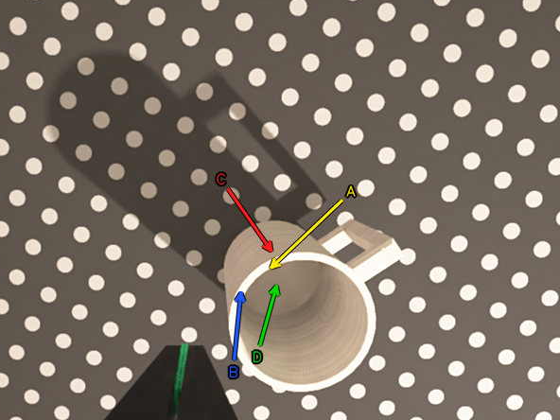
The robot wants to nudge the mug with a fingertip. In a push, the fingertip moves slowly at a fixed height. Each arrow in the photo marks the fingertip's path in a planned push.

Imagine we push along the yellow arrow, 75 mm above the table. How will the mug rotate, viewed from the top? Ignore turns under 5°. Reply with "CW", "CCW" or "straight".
CCW
